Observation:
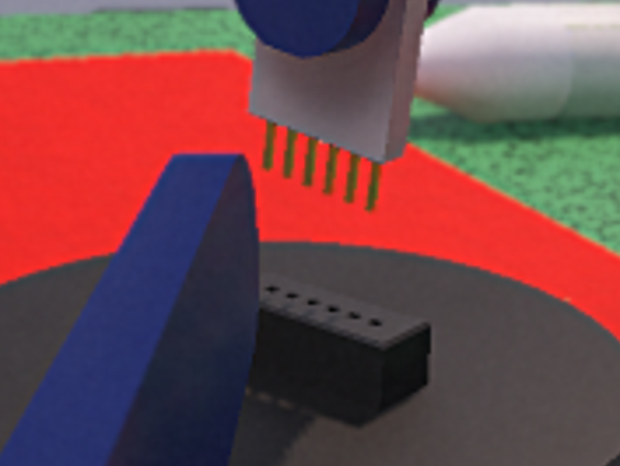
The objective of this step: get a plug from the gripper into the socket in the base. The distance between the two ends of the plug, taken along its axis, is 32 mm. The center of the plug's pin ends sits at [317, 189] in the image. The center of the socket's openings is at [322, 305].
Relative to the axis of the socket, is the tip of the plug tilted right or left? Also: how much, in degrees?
5° left
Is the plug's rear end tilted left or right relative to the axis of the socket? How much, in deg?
5° right
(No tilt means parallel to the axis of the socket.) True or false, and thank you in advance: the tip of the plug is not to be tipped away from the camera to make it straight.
True
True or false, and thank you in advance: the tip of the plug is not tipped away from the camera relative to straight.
False
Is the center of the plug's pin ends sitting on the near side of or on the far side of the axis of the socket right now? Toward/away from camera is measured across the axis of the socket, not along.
Far side
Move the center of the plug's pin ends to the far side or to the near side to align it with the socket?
Near side
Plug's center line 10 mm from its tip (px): [330, 93]
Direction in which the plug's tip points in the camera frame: [-0.17, 0.91, 0.38]
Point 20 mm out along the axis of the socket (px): [329, 101]
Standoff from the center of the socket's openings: 9.5 mm
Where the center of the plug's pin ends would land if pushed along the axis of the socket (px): [314, 281]
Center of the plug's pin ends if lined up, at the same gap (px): [326, 210]
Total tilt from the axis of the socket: 7°
